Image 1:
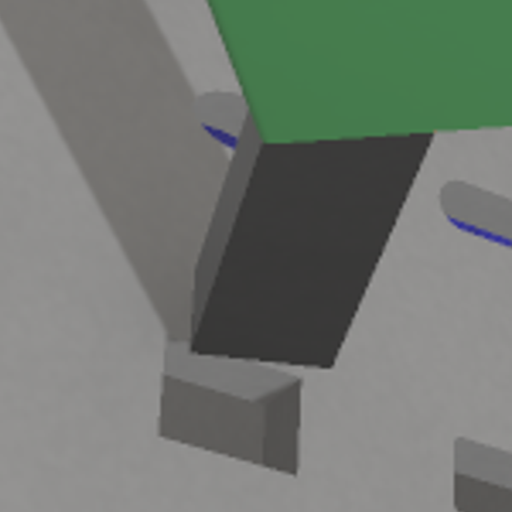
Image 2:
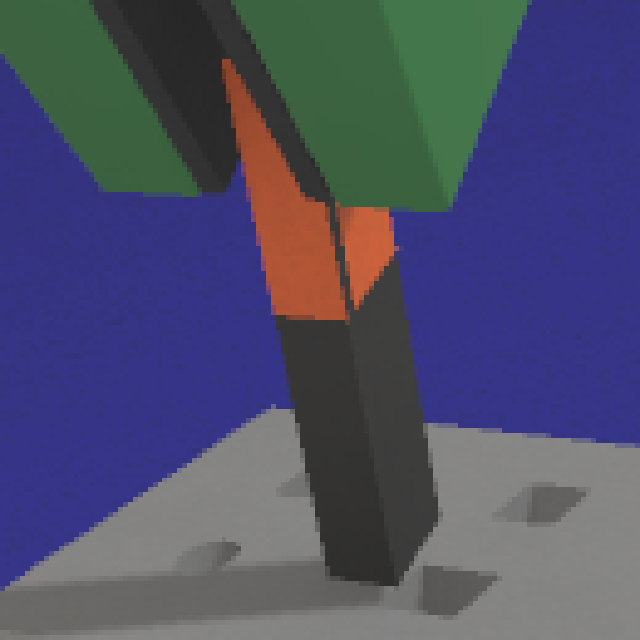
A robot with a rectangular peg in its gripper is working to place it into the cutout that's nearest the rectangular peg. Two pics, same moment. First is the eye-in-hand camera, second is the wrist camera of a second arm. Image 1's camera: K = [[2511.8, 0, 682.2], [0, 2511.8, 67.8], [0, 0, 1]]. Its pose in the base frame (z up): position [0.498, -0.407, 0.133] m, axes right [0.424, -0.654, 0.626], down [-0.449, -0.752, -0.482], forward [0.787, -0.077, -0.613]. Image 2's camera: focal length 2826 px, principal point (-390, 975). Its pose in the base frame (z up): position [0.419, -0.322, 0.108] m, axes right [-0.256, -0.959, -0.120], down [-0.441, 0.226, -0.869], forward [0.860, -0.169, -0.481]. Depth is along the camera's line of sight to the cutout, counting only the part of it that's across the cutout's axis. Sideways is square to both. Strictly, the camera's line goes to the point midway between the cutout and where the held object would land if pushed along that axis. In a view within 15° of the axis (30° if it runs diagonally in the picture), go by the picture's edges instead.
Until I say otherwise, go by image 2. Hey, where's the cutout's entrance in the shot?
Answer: (437, 590)

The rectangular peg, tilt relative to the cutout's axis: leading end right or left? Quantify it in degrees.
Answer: 8° right

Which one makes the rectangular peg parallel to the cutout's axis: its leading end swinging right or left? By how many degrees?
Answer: 8° left

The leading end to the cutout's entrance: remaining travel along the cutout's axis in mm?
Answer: 2.3 mm

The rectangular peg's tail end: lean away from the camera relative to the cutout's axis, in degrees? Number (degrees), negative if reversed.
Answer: -19

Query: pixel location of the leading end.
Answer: (385, 550)

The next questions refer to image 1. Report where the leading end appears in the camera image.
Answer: (262, 321)

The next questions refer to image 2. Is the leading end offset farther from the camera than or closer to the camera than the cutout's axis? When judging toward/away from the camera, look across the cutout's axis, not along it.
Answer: Farther

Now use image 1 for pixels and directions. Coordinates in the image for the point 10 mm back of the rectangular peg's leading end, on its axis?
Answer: (301, 219)

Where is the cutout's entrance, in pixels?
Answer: (231, 405)

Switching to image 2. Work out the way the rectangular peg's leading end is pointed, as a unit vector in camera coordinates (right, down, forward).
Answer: [0.33, 0.66, 0.68]

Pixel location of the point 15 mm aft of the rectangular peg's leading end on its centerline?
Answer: (352, 373)

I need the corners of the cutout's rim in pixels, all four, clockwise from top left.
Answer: (372, 606), (423, 564), (502, 575), (453, 618)

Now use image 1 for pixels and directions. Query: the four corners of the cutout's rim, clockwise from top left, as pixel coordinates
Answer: (165, 335), (301, 377), (297, 476), (157, 436)

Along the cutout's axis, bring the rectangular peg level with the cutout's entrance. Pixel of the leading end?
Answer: (238, 339)

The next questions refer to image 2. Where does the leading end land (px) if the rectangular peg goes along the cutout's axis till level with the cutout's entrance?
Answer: (384, 582)

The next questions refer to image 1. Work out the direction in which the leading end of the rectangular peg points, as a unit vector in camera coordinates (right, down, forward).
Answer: [-0.32, 0.57, 0.76]

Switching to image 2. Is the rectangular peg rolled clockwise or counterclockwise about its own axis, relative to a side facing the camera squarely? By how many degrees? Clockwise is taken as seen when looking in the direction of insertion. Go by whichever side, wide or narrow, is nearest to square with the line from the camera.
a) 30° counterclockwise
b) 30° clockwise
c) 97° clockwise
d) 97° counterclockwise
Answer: b

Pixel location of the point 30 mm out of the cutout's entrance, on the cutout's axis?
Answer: (447, 145)
